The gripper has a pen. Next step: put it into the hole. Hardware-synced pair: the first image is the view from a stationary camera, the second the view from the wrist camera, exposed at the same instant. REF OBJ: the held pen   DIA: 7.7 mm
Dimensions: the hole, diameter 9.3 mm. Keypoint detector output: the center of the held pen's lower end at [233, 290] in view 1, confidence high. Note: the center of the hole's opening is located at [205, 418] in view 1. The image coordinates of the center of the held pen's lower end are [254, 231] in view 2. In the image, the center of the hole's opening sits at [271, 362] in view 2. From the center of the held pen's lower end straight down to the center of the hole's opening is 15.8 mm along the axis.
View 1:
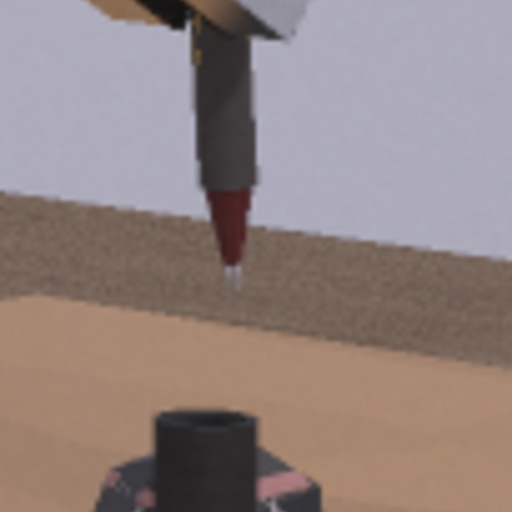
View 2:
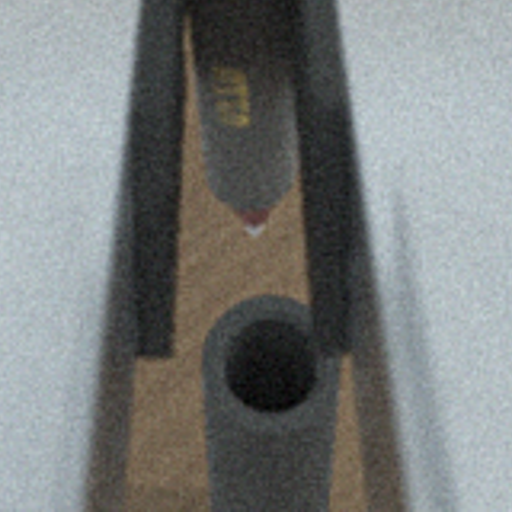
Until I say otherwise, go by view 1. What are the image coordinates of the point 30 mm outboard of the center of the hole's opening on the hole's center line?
[207, 185]
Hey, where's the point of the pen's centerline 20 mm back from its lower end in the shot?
[225, 136]
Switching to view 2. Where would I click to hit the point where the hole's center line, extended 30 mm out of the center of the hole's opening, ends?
[272, 220]
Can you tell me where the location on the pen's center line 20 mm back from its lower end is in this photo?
[248, 134]
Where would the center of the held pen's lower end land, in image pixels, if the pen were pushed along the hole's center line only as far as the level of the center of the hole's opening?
[255, 303]
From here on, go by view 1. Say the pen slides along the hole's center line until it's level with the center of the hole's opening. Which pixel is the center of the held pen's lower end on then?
[232, 412]
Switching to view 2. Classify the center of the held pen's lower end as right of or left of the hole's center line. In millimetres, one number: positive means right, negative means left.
-1.6
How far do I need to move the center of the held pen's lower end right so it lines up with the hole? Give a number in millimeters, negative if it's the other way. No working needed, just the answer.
1.6
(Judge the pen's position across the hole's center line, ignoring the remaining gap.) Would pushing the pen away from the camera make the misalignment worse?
Yes
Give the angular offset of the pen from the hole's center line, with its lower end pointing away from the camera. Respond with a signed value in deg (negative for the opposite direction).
3
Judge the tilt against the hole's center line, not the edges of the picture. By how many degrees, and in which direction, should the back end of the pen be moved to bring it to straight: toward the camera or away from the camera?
3°, away from the camera
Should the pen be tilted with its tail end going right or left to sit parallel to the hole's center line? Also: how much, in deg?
1° right
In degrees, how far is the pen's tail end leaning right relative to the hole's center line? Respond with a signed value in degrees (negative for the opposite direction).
-1
